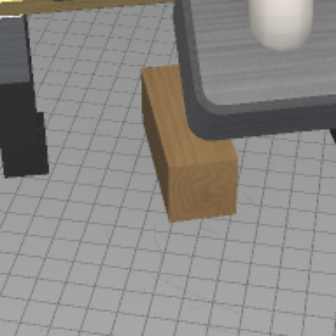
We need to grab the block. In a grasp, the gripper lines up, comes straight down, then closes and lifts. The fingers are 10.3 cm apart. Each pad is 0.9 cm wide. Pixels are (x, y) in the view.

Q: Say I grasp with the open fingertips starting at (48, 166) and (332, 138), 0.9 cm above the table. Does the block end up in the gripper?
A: Yes.
